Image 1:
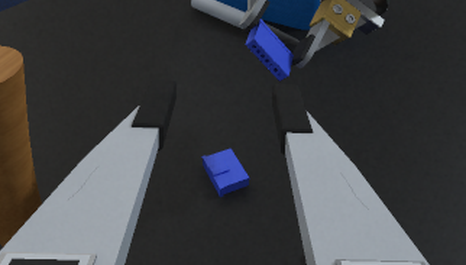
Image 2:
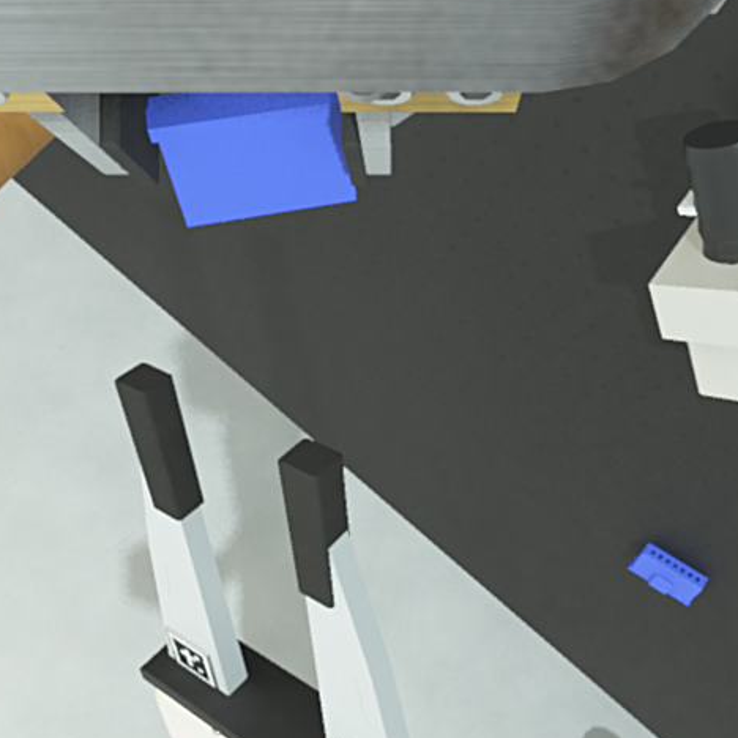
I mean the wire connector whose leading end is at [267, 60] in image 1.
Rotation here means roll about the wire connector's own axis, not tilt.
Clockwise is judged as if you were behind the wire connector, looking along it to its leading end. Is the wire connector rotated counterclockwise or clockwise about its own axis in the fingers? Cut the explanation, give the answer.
Counterclockwise
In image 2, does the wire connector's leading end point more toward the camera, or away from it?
Away
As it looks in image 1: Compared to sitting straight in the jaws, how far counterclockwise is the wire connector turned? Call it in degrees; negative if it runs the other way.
-13
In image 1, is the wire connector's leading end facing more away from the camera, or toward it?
Toward
